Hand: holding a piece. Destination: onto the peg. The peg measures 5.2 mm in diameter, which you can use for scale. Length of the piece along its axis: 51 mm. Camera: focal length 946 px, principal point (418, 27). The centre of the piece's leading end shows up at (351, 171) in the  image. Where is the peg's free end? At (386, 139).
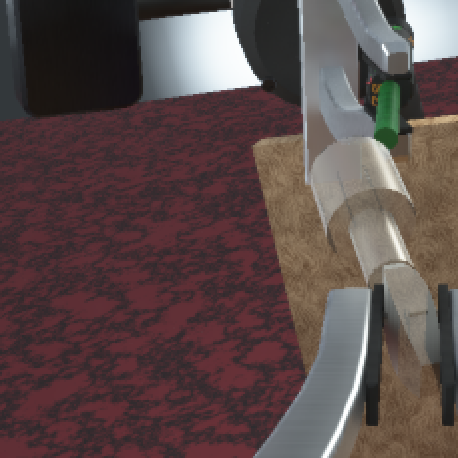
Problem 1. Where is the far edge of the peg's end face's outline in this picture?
(385, 150)

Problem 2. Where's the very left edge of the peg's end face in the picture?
(374, 137)

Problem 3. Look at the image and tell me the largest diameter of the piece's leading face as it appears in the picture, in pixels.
86 px

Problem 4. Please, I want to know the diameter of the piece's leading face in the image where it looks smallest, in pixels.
67 px

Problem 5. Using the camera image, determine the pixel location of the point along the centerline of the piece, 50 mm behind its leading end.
(427, 372)

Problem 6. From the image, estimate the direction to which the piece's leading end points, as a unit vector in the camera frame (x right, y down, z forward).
[-0.28, -0.45, 0.85]

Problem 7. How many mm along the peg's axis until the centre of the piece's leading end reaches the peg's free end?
22.2 mm

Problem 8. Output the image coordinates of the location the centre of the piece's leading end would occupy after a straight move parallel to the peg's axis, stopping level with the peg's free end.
(358, 129)

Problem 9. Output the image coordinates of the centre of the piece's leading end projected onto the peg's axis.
(383, 182)

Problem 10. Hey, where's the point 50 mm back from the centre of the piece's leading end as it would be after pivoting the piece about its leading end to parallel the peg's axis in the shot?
(328, 317)

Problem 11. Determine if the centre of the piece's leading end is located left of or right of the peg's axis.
Left

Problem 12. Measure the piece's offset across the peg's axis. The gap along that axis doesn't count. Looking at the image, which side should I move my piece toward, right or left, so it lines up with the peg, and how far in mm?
Right, 6.2 mm

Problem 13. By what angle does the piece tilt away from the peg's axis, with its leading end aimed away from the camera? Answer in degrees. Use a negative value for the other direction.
-11

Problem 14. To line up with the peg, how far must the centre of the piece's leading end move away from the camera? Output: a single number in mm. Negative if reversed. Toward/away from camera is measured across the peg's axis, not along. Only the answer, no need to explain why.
1.4

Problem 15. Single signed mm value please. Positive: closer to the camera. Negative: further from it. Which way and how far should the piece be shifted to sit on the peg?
-1.4

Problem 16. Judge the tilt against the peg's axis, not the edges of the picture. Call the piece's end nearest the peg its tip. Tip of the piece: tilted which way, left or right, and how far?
17° to the left

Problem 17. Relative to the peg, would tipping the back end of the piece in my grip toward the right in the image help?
No
